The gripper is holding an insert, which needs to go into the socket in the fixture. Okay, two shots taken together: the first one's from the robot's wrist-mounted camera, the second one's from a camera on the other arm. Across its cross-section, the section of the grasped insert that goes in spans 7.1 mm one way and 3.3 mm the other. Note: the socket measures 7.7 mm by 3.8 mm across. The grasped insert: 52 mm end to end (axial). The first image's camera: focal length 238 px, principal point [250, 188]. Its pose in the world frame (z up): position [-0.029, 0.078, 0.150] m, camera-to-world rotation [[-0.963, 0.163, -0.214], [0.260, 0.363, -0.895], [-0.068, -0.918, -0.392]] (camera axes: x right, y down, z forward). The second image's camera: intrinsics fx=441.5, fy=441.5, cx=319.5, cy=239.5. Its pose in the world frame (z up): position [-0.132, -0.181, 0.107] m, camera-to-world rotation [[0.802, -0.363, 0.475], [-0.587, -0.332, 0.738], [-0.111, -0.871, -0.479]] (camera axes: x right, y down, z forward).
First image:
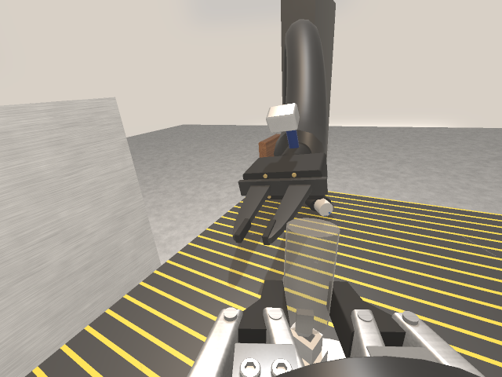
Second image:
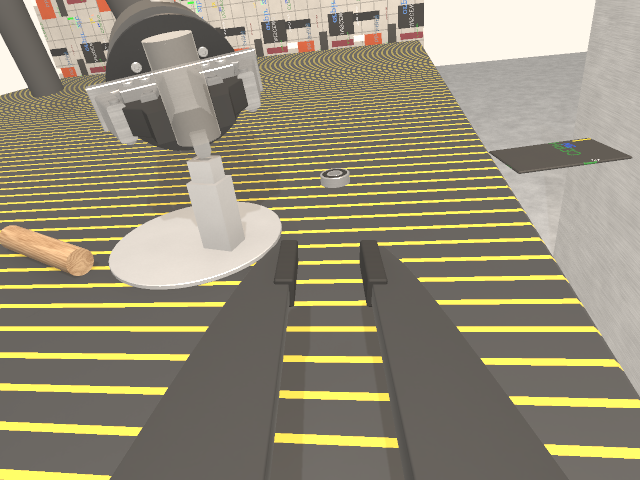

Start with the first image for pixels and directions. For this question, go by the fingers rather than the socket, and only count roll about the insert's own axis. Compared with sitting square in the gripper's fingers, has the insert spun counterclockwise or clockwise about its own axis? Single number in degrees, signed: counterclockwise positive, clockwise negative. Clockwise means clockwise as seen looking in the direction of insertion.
-7
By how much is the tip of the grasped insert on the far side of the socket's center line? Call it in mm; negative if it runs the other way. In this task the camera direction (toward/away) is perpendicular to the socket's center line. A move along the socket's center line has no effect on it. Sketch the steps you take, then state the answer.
The first image: tip at [303, 334], socket at [304, 333]
The second image: tip at [205, 156], socket at [203, 158]
Let g be the gap along the axis, d the offset away from the first image's camera, and s the offset to the right in the first image
s ≈ -0.8 mm
In the first image it looks -0.7 mm out along the axis: 0.59 g + 0.81 d = -0.7
In the second image it looks 0.7 mm out along the axis: 0.96 g - 0.27 d + 0.04 s = 0.7
Solving: g = 0.4 mm, d = -1.2 mm
Answer: -1.2
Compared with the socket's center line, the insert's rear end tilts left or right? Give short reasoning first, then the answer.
Tip at [303, 334]
50 mm back along its center line: [312, 232]
If it were straight, that would be at [305, 240]
The difference has a component of 6.5 px right
At about 2.78 px/mm, that's 6.5 / 2.78 = 2.3 mm
Its rear end leans asin(2.3 / 50) = 3° that way, so its tip points left
Answer: Right
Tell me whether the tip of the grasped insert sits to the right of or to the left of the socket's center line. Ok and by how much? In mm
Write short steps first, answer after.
Tip at [303, 334], socket at [304, 333]
Gap along the axis ≈ 0.4 mm
Pushed straight in, it lands at [303, 335]
Its miss has a component of 1.8 px left
Scale that way ≈ 2.33 px/mm
Offset = 1.8 / 2.33 = 0.8 mm
Answer: 0.8 mm left
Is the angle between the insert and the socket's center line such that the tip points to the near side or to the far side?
Near side
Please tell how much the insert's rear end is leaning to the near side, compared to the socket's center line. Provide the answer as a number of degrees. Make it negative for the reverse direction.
-7
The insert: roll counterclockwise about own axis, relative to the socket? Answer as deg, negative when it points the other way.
+36
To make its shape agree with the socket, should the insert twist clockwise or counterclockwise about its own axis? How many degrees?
36 degrees clockwise
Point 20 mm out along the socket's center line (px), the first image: [305, 300]
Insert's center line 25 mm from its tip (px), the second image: [188, 104]
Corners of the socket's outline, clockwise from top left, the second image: [194, 159], [199, 157], [212, 157], [208, 160]
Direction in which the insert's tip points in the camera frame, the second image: [0.14, 0.79, 0.59]
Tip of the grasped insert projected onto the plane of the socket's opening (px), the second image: [205, 157]
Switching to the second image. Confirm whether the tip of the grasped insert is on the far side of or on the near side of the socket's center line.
Far side
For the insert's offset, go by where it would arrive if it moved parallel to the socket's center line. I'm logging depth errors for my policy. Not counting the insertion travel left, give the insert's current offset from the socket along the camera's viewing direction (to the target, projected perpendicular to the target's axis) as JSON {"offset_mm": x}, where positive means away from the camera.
{"offset_mm": 1.0}
